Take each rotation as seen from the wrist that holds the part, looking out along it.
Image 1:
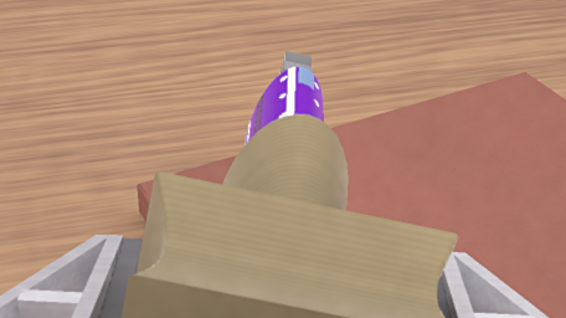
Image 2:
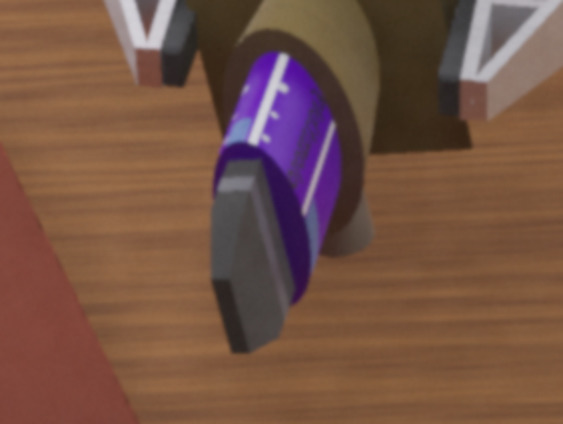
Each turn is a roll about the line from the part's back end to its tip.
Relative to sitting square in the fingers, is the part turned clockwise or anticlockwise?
clockwise
